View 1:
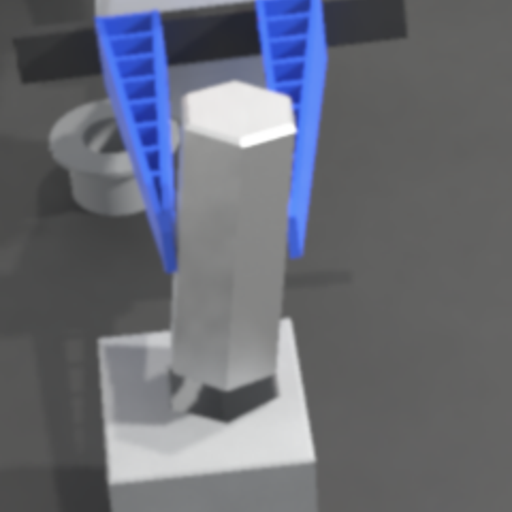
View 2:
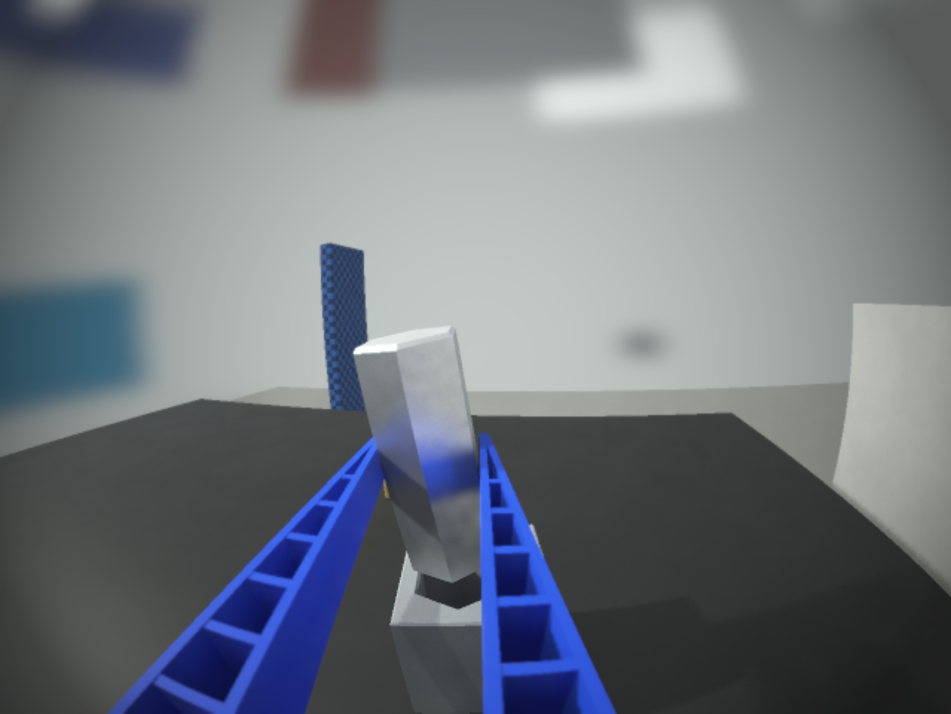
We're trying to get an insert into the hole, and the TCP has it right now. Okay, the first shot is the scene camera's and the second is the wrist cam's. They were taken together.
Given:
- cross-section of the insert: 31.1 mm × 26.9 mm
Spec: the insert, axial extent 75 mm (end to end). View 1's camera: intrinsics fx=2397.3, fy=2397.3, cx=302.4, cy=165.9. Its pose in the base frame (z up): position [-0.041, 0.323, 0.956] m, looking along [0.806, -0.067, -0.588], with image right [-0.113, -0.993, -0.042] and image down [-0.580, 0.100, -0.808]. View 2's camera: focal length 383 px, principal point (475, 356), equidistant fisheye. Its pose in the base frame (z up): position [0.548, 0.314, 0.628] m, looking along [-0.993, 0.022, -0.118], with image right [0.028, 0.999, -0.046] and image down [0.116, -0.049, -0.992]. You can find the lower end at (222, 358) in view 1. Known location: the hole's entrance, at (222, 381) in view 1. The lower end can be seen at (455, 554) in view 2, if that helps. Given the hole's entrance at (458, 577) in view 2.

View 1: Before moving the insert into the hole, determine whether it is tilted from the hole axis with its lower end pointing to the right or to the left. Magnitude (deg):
left, 7°
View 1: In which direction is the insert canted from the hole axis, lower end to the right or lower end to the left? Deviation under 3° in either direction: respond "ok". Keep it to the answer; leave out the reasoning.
left
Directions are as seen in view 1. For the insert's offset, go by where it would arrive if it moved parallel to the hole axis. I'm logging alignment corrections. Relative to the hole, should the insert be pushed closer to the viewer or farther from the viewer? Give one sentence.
It should be pushed farther from the viewer.
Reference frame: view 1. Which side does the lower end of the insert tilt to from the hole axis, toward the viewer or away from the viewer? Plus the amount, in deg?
toward, 4°
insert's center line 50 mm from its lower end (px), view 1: (232, 197)
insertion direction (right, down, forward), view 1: [0.04, 0.81, 0.59]
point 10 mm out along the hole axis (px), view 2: (456, 555)
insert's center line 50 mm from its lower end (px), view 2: (423, 422)
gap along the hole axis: 9.2 mm
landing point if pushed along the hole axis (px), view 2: (456, 574)
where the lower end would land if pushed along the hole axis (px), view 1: (224, 385)
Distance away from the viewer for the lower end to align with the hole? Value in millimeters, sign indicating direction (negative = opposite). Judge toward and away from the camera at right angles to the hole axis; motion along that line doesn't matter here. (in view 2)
-1.7
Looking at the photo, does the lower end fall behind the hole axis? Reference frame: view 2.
yes
